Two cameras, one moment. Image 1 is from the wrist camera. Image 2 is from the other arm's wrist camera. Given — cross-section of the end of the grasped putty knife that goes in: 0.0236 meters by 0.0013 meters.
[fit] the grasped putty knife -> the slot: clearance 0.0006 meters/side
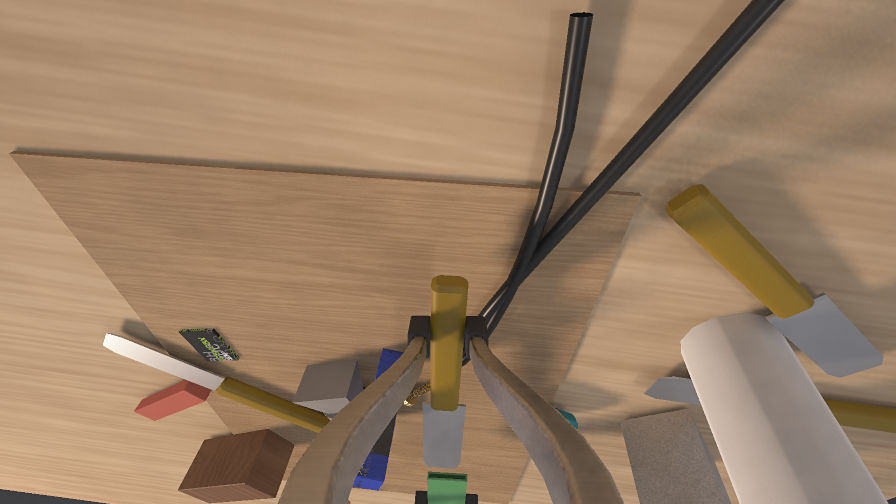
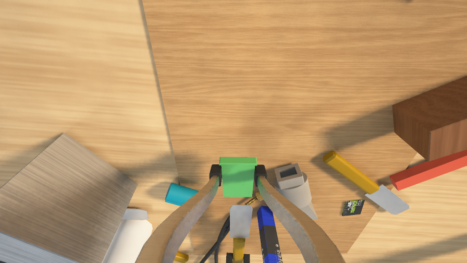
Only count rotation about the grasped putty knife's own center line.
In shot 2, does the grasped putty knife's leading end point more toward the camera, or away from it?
toward
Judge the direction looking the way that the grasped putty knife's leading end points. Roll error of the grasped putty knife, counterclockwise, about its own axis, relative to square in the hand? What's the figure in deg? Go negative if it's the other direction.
-3.2
